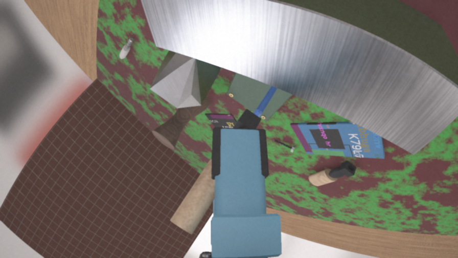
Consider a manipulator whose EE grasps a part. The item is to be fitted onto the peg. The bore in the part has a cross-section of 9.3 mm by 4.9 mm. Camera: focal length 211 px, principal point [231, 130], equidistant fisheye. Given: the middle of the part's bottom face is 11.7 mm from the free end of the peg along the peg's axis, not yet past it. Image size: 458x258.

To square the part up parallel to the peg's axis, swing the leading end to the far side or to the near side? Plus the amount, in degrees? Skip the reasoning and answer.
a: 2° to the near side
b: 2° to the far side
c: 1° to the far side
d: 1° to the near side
a
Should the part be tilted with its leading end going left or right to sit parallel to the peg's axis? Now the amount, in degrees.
1° right
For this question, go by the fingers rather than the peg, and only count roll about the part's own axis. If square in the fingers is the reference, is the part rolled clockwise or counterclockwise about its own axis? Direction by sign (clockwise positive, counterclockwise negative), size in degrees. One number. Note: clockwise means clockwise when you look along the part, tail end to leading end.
+11
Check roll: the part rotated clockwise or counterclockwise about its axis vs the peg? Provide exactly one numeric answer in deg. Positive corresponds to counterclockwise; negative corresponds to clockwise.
-2
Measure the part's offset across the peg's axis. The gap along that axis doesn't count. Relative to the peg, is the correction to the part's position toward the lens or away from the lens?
Away from the lens
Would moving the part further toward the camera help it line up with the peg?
No
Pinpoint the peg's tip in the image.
[256, 114]
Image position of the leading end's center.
[249, 119]
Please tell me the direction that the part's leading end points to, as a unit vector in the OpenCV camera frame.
[0.49, -0.74, 0.47]
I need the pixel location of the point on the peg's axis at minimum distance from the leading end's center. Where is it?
[248, 127]
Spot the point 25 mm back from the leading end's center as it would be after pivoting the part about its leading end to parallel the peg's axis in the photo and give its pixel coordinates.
[226, 153]
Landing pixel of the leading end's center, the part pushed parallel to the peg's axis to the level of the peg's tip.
[258, 105]
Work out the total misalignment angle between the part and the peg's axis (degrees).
3
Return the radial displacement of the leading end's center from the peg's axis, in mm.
10.0
